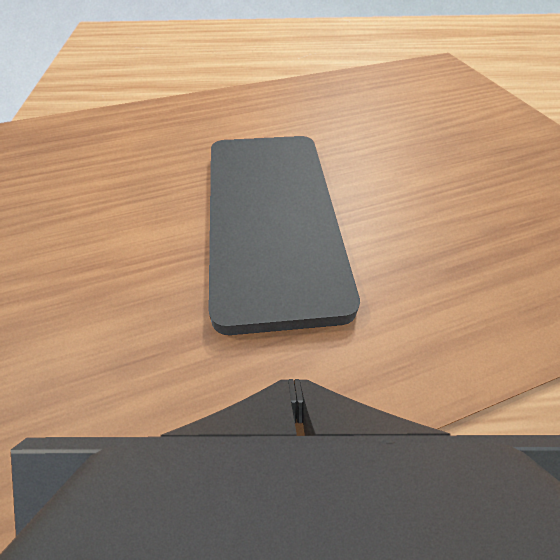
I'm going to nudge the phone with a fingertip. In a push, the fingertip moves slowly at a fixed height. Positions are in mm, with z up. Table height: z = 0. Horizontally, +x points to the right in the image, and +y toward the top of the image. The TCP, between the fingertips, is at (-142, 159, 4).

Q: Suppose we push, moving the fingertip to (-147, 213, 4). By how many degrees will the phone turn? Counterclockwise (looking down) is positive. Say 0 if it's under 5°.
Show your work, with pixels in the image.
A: The push goes from (293, 388) to (279, 275).
In the image, it goes mostly up.
The center of mass is at (272, 215).
The push's line passes through the center of mass.
Pushing up, through the center of mass, slides it with almost no turn.
Answer: 0

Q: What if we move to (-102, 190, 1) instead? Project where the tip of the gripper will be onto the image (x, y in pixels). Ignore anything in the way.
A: (382, 322)

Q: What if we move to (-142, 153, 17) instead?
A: (295, 393)

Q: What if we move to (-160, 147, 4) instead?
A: (243, 420)

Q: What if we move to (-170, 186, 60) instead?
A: (205, 234)
